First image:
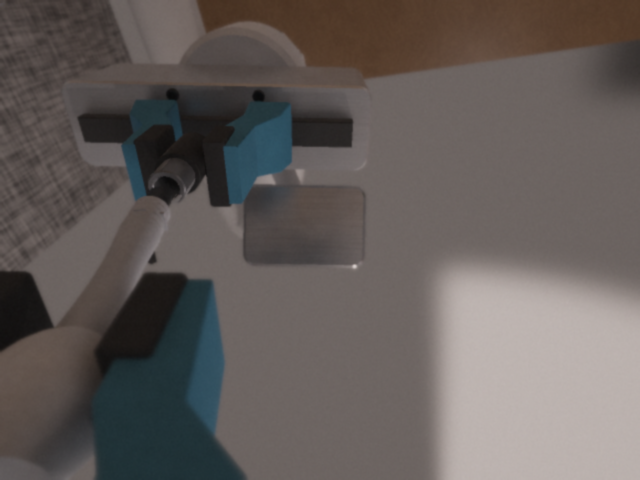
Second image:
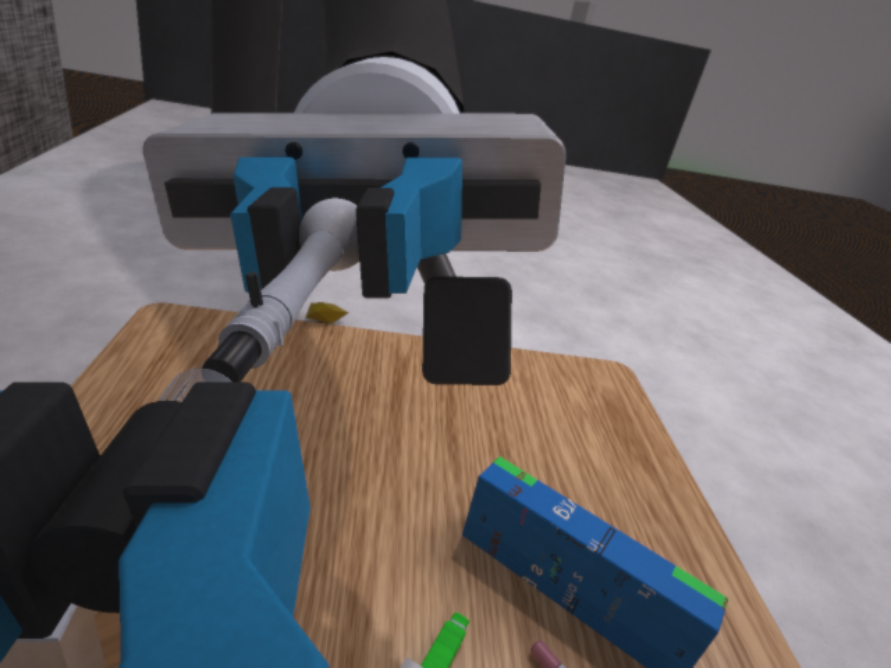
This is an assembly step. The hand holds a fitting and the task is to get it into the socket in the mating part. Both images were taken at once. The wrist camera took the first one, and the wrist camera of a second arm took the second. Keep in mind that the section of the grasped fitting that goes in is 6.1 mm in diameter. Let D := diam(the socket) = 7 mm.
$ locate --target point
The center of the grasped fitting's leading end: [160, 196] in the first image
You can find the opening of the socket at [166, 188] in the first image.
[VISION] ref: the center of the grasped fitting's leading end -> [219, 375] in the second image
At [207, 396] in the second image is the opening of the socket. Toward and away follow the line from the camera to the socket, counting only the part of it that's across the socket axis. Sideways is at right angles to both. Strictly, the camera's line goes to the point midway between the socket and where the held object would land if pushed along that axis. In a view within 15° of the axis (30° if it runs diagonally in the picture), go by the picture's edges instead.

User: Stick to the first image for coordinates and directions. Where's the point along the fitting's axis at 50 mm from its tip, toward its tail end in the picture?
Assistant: [86, 332]
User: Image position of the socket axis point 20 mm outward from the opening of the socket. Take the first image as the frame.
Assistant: [137, 224]
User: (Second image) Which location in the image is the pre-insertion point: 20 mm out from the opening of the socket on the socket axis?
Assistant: [249, 328]
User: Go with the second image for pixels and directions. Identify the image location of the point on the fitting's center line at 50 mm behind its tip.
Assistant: [319, 254]
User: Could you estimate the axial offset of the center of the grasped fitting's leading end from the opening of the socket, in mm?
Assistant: 5.1 mm
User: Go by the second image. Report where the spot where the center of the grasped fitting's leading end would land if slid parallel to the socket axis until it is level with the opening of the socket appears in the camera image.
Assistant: [207, 395]
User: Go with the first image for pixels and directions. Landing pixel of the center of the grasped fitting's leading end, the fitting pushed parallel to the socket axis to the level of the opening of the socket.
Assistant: [166, 188]
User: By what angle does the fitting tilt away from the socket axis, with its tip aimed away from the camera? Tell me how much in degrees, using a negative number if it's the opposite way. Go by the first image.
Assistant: 5
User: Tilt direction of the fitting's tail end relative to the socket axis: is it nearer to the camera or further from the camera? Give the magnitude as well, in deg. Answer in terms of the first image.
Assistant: nearer, 5°
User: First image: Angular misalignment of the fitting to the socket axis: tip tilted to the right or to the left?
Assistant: left
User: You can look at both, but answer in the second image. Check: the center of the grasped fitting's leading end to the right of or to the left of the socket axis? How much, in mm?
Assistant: 0.0 mm
